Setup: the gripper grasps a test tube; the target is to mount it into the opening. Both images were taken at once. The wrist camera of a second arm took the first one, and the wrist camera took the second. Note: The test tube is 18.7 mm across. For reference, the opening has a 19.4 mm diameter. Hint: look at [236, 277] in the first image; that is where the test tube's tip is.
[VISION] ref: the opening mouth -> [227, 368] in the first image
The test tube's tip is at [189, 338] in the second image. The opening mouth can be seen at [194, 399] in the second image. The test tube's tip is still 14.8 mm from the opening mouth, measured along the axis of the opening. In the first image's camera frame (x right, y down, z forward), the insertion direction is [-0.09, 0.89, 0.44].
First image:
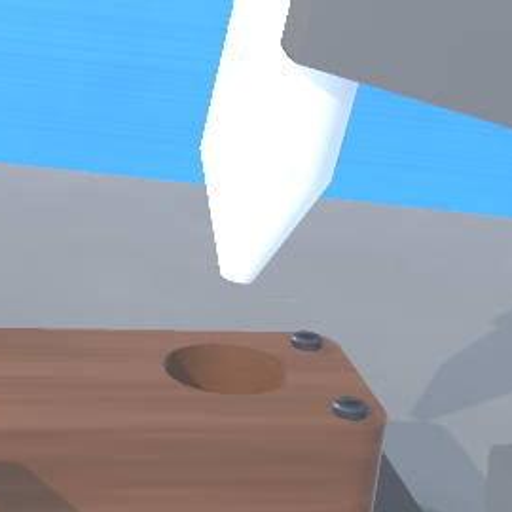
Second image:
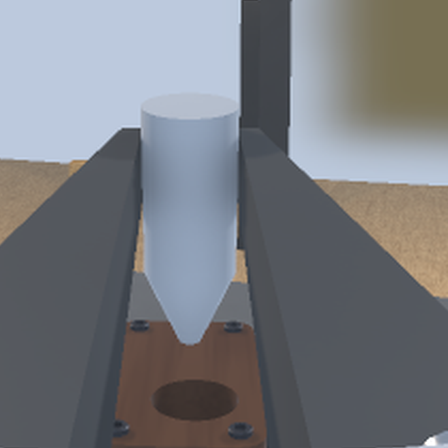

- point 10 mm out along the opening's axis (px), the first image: [233, 305]
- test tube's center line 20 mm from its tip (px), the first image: [271, 141]
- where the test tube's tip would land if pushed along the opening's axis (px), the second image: [189, 398]
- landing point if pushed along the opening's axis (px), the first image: [227, 371]
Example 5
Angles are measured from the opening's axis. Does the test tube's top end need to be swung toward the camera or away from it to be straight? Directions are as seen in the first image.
The top end needs to be swung toward the camera.
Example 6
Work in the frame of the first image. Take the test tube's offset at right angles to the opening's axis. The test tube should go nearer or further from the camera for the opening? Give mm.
Further, 1.2 mm.
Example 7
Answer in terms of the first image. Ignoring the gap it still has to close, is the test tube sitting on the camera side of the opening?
Yes
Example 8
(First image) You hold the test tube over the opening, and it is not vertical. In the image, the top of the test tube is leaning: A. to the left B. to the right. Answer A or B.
B
